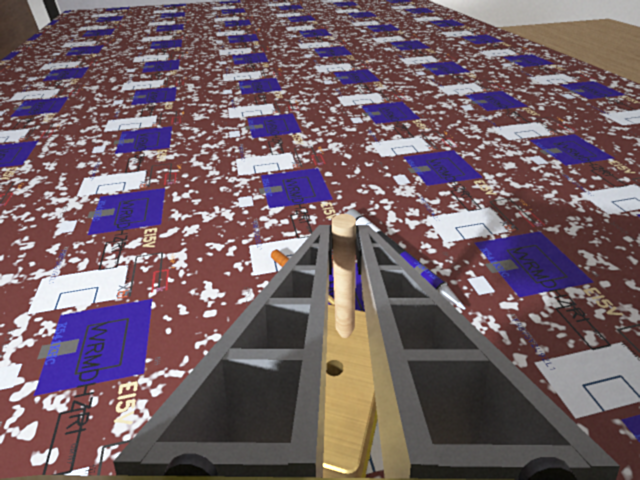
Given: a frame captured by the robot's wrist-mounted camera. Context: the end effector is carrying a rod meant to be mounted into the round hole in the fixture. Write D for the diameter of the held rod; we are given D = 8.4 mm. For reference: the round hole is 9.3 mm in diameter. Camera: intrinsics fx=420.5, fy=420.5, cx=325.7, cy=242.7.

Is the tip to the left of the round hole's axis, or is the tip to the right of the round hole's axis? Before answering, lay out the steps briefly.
Tip at (345, 333), round hole at (334, 368)
Gap along the axis ≈ 25.9 mm
Pushed straight in, it lands at (344, 368)
Its miss has a component of 10.5 px to the right
Scale that way ≈ 2.07 px/mm
Offset = 10.5 / 2.07 = 5.1 mm
Final answer: Right

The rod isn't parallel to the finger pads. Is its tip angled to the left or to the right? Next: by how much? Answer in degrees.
Right, 1 deg

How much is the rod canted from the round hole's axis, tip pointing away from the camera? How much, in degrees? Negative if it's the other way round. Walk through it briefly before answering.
Tip at (345, 333)
50 mm back along its center line: (344, 248)
If it were straight, that would be at (346, 246)
The difference has a component of 2.1 px nearer to the camera
At about 1.72 px/mm, that's 2.1 / 1.72 = 1.2 mm
Its back end leans asin(1.2 / 50) = 1° that way, so its tip points further from the camera
Final answer: 1
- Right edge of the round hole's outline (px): (343, 368)
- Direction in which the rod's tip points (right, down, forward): [0.04, 0.76, 0.64]
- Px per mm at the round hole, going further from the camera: 1.8
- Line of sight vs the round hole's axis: 35 deg
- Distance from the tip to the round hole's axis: 5.1 mm
